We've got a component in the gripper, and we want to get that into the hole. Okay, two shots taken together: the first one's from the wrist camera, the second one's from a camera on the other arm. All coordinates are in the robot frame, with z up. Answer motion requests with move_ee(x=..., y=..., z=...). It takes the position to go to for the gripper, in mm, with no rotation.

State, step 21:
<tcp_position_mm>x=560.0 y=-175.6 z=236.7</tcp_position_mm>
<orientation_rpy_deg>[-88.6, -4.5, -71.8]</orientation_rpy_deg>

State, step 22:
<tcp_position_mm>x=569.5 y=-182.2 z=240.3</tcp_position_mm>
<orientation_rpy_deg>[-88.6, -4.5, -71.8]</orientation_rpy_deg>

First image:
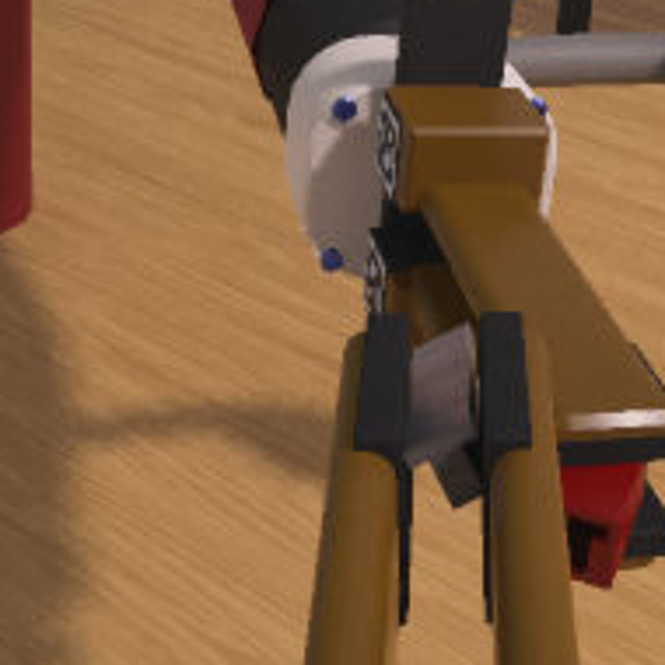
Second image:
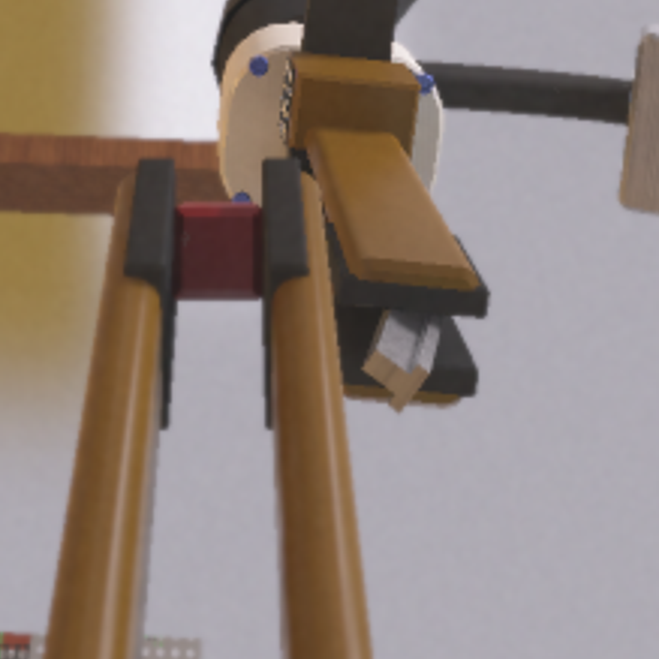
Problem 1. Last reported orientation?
[-88.6, -4.5, -71.8]
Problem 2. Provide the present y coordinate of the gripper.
-182.2 mm
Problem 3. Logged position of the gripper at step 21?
x=560.0 y=-175.6 z=236.7
